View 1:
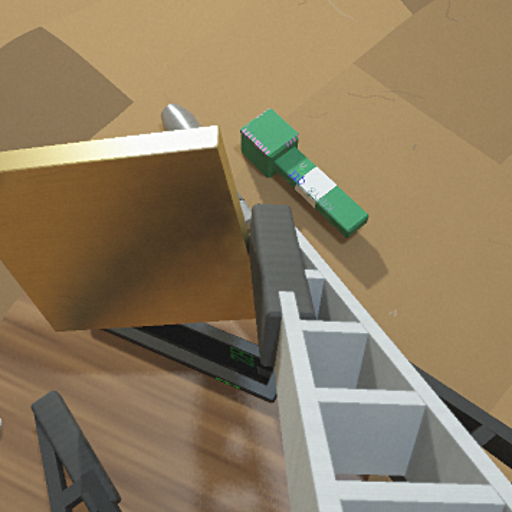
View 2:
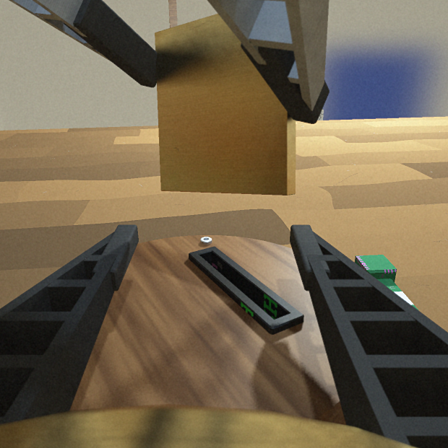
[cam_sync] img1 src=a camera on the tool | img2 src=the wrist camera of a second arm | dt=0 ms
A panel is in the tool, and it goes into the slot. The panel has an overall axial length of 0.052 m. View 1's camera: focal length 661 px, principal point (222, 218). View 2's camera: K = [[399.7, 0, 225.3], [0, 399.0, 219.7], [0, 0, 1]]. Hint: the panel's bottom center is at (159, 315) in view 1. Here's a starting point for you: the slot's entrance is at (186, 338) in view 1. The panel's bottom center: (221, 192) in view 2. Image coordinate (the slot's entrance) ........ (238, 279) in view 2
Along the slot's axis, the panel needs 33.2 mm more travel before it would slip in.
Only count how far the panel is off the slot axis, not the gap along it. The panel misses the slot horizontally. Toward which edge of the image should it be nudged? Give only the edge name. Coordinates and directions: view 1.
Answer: right
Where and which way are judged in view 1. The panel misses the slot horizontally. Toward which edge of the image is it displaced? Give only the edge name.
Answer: left
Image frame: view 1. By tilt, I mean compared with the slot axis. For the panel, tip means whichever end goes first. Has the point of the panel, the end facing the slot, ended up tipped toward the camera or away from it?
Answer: Toward the camera
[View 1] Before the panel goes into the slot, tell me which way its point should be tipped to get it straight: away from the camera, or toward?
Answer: Away
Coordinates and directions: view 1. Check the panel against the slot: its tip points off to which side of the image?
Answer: Right
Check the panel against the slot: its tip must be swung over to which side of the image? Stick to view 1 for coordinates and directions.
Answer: Left
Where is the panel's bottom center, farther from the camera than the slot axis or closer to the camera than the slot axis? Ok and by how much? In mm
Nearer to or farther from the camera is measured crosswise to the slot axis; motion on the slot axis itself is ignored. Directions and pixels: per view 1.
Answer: 4.3 mm closer
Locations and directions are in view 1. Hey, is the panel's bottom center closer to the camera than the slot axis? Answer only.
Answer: Yes
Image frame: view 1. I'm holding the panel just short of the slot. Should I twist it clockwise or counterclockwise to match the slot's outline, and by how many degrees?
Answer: Clockwise, 23 degrees.
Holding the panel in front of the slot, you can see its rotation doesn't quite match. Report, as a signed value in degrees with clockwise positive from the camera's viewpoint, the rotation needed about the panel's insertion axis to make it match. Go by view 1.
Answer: +23 degrees
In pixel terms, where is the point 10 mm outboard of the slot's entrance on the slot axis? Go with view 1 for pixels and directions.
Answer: (182, 326)
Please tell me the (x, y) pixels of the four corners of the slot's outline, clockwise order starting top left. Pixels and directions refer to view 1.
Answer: (112, 296), (274, 364), (266, 384), (102, 314)
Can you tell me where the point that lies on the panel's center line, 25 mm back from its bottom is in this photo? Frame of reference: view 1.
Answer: (124, 249)
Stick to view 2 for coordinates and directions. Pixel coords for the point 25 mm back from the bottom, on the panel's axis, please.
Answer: (219, 110)
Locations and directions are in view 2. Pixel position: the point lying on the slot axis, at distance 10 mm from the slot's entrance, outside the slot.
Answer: (238, 254)
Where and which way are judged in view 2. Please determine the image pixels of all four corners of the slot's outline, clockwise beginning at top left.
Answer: (199, 254), (211, 250), (289, 312), (274, 318)
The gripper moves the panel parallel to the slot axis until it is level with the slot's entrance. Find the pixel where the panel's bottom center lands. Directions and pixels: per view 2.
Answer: (222, 284)
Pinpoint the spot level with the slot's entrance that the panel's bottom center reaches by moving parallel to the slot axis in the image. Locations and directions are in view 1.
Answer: (175, 359)
